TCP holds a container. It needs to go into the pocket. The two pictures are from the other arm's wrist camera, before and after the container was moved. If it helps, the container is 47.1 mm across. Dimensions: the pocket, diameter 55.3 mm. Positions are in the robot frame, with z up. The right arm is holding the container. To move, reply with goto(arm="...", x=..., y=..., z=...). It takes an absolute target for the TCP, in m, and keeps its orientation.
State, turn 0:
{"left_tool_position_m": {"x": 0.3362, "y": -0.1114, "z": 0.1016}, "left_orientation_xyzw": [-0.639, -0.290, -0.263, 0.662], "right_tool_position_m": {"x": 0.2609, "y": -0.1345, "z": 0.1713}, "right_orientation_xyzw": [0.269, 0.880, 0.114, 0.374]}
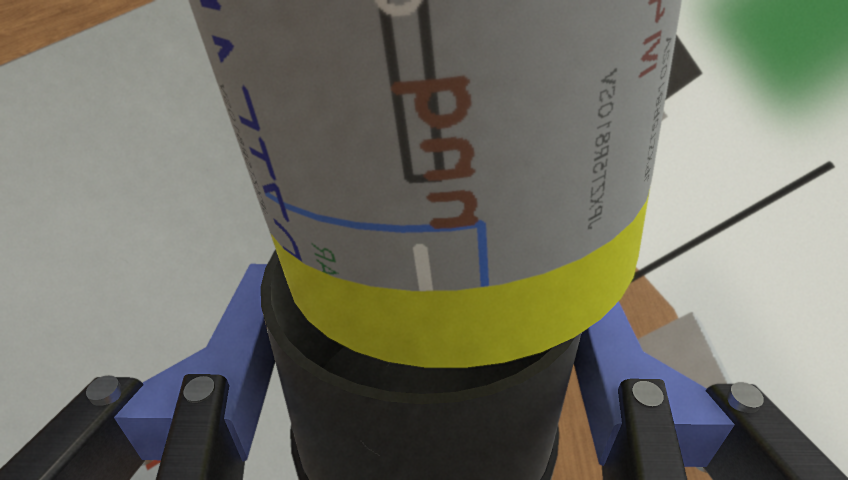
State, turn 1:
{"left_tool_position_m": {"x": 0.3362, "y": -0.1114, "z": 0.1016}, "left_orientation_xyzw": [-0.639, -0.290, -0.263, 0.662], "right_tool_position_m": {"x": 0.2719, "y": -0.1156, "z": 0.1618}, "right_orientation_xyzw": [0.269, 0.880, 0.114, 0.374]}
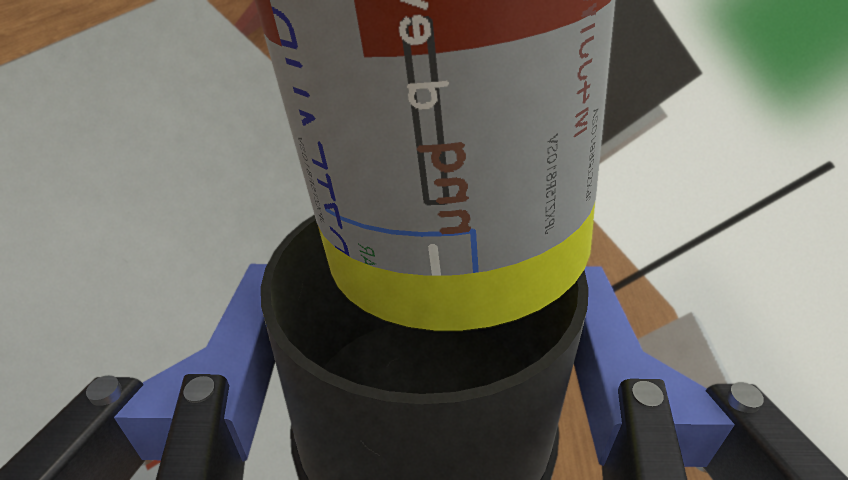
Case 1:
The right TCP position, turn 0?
{"x": 0.2609, "y": -0.1345, "z": 0.1713}
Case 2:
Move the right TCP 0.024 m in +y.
goto(arm="right", x=0.2719, y=-0.0916, z=0.1618)
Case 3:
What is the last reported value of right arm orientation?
[0.269, 0.880, 0.114, 0.374]
